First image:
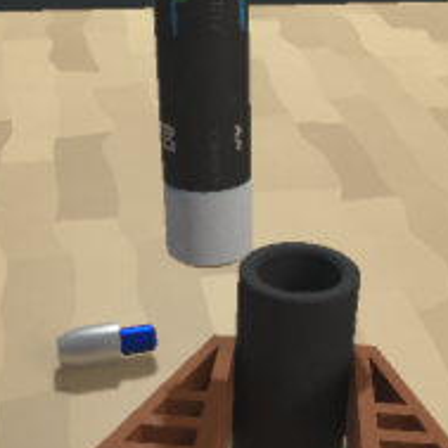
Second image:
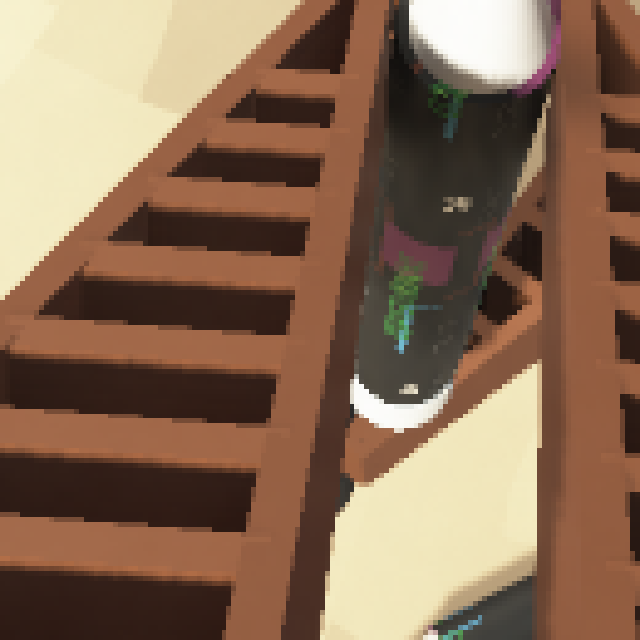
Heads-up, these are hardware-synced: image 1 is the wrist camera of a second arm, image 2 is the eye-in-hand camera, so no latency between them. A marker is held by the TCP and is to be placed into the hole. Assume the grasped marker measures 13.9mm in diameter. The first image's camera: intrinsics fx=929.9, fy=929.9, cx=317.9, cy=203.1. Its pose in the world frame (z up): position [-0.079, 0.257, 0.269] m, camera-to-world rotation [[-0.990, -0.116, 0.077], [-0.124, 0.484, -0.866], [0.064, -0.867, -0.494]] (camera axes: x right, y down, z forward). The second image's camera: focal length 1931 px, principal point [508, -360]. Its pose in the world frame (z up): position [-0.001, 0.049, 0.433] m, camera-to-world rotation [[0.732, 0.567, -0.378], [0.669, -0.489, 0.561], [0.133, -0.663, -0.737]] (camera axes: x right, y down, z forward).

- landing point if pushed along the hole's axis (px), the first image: [209, 277]
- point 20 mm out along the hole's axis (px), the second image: [286, 290]
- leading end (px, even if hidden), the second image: [399, 374]

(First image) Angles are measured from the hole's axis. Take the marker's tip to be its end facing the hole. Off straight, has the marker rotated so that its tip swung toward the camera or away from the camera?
Toward the camera

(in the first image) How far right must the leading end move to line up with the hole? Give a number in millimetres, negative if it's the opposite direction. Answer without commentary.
15.0

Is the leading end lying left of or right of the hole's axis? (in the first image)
left
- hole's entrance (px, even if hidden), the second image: [287, 345]
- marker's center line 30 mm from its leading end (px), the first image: [203, 71]
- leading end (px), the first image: [210, 251]
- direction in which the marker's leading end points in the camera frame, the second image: [-0.11, 0.57, 0.82]
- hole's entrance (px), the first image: [299, 269]
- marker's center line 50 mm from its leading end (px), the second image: [427, 255]

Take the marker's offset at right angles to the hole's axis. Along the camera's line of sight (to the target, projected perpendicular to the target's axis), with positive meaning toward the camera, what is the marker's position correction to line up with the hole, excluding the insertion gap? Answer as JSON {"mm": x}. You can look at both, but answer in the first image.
{"mm": -4.1}
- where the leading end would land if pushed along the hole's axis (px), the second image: [397, 386]

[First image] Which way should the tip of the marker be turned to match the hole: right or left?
Left

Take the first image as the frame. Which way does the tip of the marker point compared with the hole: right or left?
Right
